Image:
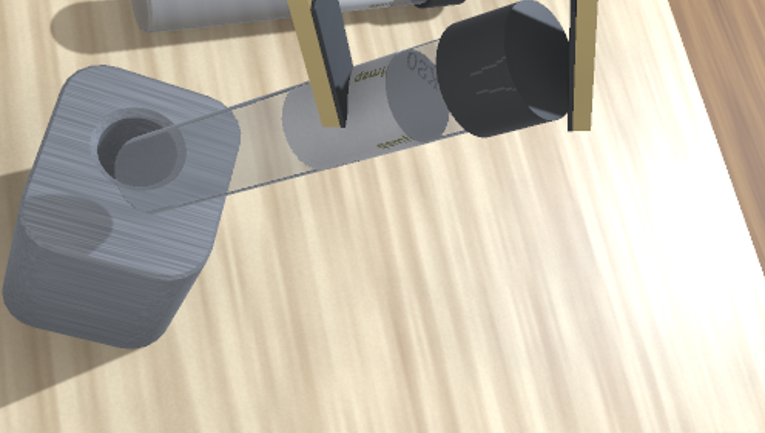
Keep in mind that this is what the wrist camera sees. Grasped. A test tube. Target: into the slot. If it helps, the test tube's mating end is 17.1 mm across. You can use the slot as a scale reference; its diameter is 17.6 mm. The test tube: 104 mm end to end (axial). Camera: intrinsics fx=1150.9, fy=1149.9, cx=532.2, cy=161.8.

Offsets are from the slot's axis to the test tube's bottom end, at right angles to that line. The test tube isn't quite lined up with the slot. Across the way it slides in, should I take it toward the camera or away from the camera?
away
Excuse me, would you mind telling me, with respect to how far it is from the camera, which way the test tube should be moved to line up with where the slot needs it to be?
Farther from the camera
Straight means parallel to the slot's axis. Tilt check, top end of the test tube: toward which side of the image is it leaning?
Right
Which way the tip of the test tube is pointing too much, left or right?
It points too much to the left.
